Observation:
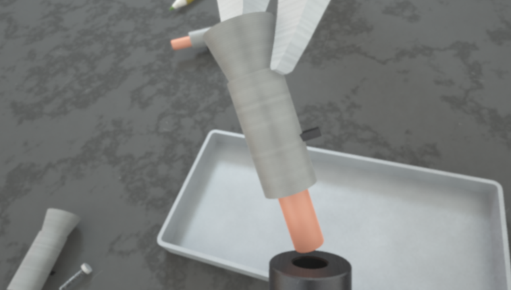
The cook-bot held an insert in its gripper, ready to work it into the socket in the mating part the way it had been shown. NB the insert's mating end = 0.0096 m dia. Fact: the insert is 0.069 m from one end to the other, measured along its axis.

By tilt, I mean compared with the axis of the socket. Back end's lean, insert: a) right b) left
b
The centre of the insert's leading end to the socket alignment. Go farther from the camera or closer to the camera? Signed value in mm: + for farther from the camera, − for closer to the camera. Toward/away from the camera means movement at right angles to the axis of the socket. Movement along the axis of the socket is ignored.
-6
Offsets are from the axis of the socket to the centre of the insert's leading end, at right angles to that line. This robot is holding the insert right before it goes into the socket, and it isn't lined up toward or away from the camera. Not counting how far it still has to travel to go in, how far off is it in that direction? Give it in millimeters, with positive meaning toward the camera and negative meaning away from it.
-6 mm
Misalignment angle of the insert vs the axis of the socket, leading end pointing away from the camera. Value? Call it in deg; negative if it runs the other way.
+10
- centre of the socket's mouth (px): (309, 262)
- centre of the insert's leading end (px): (309, 244)
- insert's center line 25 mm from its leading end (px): (284, 169)
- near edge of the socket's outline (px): (309, 268)
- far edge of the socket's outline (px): (309, 256)
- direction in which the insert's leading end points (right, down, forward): [0.31, 0.95, 0.09]
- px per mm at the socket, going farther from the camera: 1.2
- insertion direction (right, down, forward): [-0.02, 1.00, -0.04]
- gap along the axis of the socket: 3 mm
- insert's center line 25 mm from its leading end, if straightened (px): (310, 163)
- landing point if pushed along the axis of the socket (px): (309, 255)
